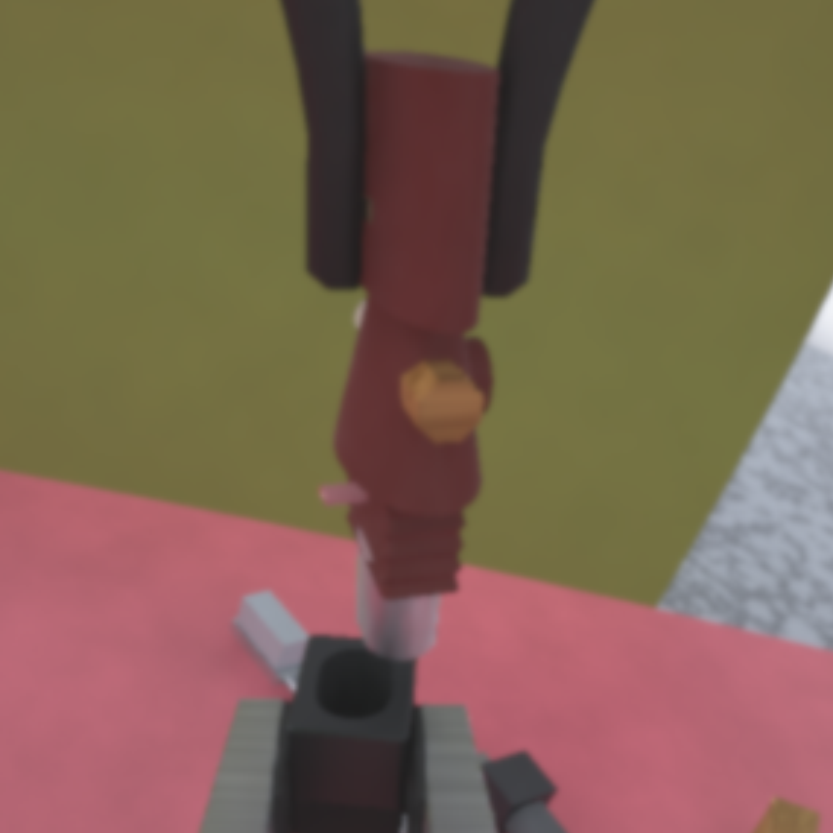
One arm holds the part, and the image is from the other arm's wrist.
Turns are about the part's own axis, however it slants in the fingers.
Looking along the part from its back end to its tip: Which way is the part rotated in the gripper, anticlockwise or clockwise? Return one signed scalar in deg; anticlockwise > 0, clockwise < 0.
14
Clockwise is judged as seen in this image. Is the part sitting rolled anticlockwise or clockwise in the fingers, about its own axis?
Anticlockwise
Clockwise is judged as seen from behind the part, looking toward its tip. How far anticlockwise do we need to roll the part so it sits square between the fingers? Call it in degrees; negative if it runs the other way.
-14
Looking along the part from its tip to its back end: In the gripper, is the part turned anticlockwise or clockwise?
Clockwise
